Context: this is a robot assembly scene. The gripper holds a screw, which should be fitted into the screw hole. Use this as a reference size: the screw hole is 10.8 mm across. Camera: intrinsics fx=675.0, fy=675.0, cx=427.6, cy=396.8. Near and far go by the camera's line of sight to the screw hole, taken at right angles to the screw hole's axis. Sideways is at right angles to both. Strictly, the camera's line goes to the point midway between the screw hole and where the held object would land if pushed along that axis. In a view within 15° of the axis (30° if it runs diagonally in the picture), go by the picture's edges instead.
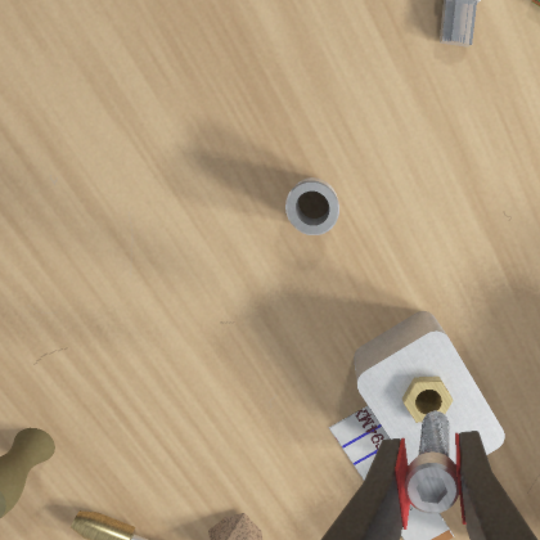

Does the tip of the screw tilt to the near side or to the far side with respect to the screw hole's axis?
far side
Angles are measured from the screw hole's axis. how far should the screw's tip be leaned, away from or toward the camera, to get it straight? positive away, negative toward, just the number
-7°
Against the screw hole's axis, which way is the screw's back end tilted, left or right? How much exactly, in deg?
left, 8°
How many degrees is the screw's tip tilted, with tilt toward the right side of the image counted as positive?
8°
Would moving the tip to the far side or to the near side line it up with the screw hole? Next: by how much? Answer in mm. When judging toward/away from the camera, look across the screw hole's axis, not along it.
far side, 1.8 mm
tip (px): (435, 423)
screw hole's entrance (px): (428, 402)
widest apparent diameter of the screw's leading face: 27 px
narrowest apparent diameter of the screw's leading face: 25 px
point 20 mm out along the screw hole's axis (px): (436, 420)
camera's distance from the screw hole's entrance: 26.8 cm
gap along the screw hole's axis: 26.1 mm
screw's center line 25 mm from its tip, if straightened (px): (447, 452)
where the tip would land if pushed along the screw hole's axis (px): (425, 398)
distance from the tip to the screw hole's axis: 1.9 mm
